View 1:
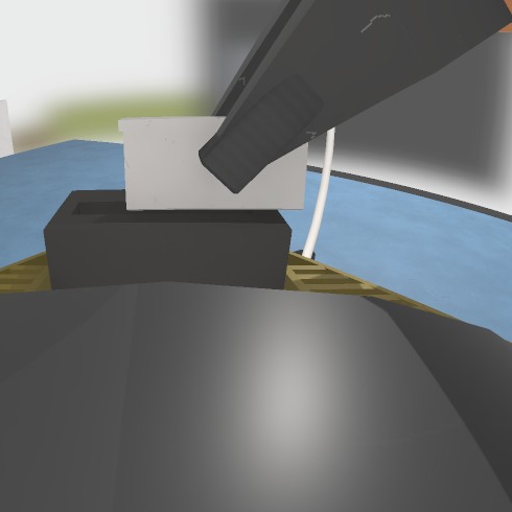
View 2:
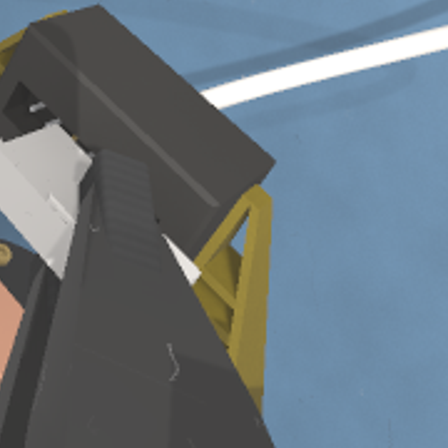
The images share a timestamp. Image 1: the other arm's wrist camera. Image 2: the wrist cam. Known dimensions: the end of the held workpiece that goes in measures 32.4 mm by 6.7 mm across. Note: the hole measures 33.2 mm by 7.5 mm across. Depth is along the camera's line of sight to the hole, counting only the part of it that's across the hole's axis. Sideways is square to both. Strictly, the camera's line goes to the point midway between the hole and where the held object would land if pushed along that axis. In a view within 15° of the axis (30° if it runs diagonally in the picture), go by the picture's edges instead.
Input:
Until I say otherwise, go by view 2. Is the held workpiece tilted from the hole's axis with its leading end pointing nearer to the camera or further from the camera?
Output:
further
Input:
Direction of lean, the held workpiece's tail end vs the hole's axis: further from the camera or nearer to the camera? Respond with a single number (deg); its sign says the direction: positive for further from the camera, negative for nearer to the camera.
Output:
-2
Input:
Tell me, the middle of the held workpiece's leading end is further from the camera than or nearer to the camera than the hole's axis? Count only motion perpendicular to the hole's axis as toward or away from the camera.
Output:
nearer
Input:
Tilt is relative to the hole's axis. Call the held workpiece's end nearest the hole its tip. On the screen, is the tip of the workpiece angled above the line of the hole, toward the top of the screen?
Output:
No
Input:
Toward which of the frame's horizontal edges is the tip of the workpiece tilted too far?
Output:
Toward the bottom edge
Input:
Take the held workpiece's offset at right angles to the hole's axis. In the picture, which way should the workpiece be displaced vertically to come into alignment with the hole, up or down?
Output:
Up
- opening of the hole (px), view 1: [162, 207]
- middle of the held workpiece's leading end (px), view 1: [214, 204]
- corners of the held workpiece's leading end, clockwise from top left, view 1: [129, 201], [292, 201], [303, 210], [126, 211]
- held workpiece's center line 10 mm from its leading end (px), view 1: [215, 152]
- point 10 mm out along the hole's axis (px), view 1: [162, 154]
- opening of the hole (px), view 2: [76, 163]
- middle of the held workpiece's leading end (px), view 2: [115, 208]
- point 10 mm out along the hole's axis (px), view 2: [38, 182]
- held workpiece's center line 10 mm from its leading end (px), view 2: [80, 228]
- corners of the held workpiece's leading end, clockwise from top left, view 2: [57, 123], [202, 271], [180, 302], [39, 152]
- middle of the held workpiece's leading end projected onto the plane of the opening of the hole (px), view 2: [117, 207]
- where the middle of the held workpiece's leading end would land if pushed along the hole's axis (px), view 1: [214, 207]
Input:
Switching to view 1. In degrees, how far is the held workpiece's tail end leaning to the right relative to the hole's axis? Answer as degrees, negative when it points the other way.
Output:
-1
